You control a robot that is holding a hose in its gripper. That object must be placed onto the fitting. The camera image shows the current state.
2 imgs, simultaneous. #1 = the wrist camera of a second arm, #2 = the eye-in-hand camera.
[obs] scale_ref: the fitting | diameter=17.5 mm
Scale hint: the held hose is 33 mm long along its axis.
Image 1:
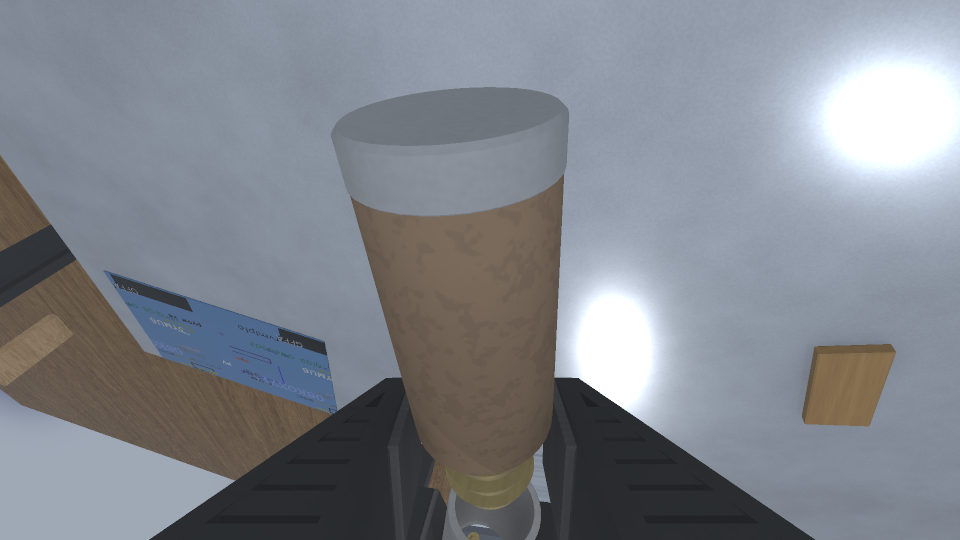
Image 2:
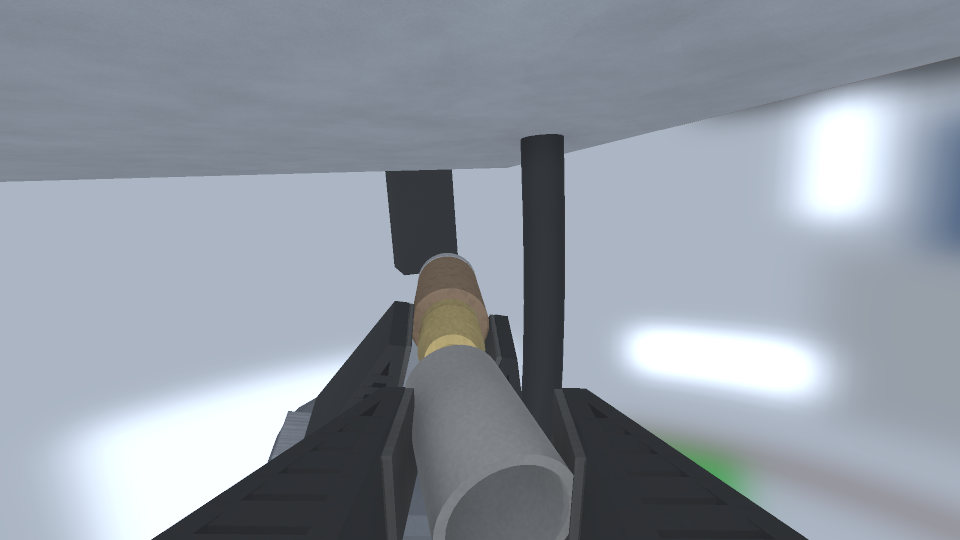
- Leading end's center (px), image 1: [494, 505]
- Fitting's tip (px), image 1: [491, 474]
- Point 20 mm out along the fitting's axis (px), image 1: [496, 519]
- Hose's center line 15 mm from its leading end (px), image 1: [486, 533]
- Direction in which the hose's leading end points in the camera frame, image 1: [0.12, -0.80, -0.59]
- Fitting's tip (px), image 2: [452, 360]
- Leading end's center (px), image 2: [453, 389]
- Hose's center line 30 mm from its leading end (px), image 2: [501, 501]
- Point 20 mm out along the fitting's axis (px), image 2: [455, 407]
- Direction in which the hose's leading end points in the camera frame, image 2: [-0.29, -0.26, 0.92]
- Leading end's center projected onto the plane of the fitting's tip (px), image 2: [451, 359]
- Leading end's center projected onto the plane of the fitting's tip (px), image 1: [491, 473]
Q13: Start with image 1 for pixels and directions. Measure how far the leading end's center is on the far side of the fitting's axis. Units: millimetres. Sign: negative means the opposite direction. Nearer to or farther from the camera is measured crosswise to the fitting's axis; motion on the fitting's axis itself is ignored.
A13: 0
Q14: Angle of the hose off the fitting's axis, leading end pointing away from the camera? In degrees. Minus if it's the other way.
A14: -3
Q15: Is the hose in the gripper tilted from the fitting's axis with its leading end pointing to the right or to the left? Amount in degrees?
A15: Right, 11°
